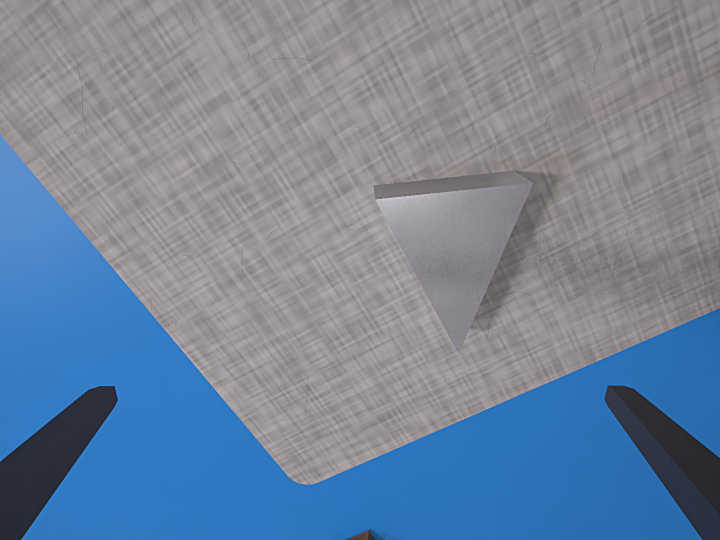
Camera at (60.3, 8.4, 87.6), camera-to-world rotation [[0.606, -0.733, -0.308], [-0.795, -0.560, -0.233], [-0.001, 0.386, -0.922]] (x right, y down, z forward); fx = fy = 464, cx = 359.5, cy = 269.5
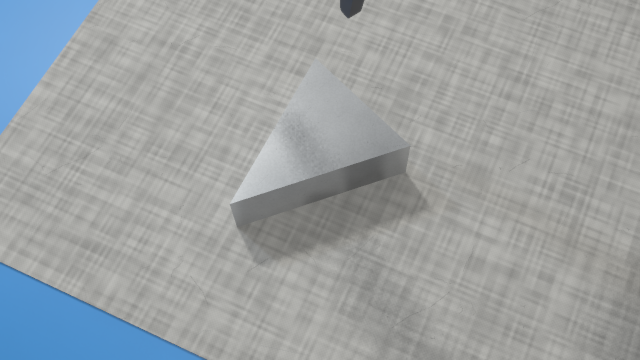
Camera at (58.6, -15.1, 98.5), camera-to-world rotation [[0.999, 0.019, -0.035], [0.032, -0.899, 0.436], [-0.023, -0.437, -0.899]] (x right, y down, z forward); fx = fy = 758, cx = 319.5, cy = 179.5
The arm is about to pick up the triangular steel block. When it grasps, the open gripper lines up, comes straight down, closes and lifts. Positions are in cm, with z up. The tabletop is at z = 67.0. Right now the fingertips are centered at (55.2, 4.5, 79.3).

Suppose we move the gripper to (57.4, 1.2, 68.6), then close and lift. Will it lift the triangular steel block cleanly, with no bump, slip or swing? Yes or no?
Yes

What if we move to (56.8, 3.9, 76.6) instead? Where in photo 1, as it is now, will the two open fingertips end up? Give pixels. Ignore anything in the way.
(214, 303) and (619, 302)

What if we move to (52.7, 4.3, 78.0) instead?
(107, 428) and (515, 427)

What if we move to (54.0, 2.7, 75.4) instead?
(211, 370) and (553, 369)

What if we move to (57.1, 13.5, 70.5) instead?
(22, 58) and (342, 57)

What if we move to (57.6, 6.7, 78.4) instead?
(95, 241) and (604, 240)

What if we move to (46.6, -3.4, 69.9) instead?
(276, 465) and (489, 465)
